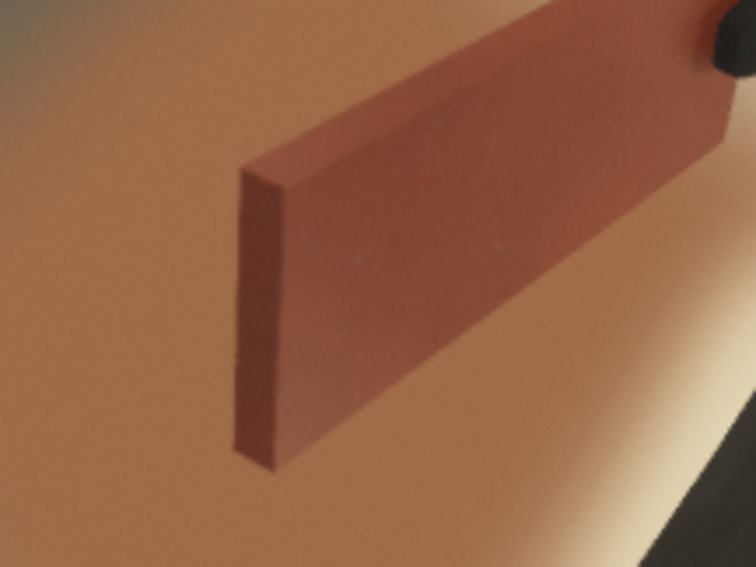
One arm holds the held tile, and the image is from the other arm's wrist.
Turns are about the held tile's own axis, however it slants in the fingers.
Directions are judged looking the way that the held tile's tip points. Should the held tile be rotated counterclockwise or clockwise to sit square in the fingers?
Clockwise

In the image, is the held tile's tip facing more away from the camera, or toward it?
Toward

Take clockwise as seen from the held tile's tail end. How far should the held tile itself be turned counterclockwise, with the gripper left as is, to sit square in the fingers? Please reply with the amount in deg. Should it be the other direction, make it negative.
-4
